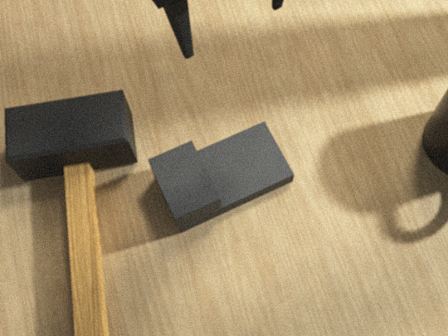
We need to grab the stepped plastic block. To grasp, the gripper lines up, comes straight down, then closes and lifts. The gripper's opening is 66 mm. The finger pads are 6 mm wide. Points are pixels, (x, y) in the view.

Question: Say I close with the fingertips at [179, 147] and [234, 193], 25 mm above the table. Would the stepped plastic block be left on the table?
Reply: Yes.
